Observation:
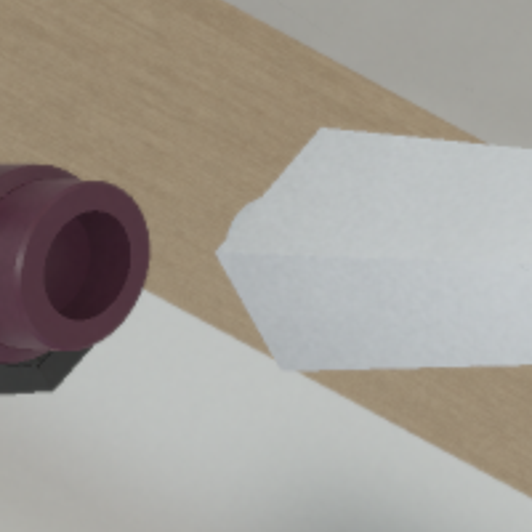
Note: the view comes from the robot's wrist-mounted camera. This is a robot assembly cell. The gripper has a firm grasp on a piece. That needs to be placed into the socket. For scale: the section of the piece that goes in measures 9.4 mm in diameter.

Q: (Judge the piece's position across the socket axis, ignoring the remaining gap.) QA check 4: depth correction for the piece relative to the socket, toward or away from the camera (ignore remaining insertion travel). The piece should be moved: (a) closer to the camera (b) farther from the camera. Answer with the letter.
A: a
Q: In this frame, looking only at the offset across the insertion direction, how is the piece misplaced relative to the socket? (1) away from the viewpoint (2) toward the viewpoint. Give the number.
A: 1
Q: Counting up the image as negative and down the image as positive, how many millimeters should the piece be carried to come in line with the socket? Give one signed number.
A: +3 mm
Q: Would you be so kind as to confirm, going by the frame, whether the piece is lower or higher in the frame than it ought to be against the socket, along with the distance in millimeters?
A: Higher, 3 mm
